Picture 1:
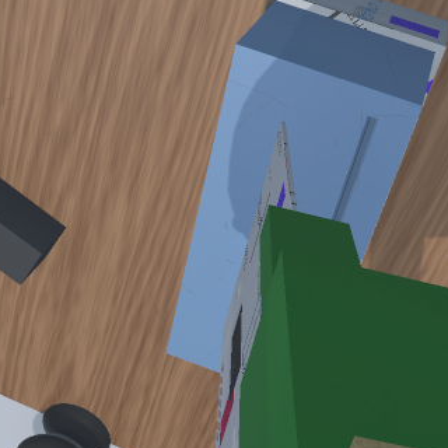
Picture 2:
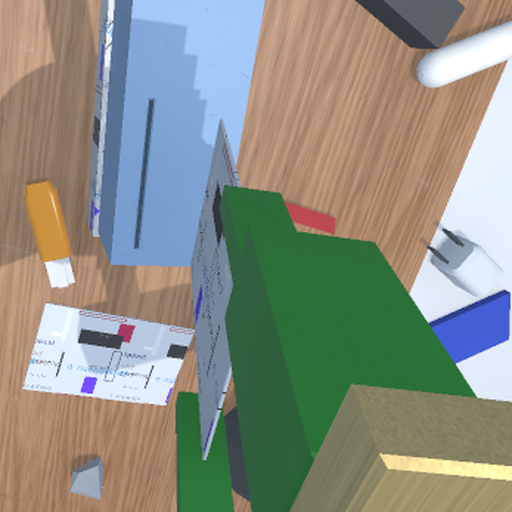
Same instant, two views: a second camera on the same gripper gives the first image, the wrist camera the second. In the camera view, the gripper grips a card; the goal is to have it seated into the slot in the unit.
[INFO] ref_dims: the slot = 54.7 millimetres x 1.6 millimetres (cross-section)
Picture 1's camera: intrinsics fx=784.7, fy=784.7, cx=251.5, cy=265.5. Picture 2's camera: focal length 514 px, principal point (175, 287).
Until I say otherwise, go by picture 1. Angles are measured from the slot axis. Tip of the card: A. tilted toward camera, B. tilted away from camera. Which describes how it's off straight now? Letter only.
B

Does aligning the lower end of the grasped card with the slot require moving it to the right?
yes

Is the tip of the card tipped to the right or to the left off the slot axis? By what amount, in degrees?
11.9 degrees left
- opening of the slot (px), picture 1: (338, 216)
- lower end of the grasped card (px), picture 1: (252, 232)
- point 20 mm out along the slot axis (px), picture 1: (323, 258)
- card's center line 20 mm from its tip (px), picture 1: (252, 270)
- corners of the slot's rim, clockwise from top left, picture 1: (368, 121), (374, 123), (312, 297), (306, 295)
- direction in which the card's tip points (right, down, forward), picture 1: [0.00, -0.44, 0.90]
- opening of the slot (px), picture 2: (143, 178)
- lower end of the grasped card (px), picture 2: (205, 198)
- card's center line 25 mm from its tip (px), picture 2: (209, 233)
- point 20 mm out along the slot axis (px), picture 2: (155, 193)
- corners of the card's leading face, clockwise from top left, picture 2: (219, 123), (221, 123), (193, 261), (191, 261)
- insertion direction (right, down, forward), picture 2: [-0.26, -0.42, 0.87]
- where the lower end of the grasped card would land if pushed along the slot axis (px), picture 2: (188, 183)
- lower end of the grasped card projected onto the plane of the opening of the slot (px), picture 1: (273, 192)

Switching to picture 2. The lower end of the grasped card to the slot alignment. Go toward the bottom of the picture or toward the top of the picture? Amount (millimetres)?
3 mm up

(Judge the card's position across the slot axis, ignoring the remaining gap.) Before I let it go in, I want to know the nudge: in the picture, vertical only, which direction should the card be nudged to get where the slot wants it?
Up
